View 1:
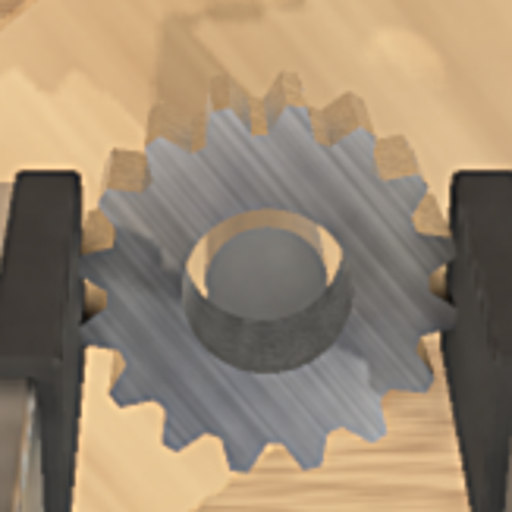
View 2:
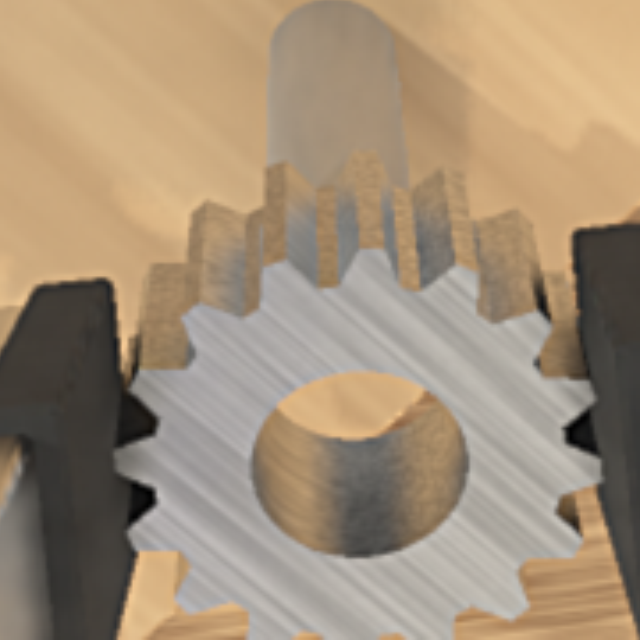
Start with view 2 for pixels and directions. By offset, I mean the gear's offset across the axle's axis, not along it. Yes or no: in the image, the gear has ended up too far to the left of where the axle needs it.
No

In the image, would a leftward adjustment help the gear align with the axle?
Yes

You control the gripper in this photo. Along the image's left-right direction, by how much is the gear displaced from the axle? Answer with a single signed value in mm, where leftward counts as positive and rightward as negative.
-0.7 mm

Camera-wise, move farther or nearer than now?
Nearer

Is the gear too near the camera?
No
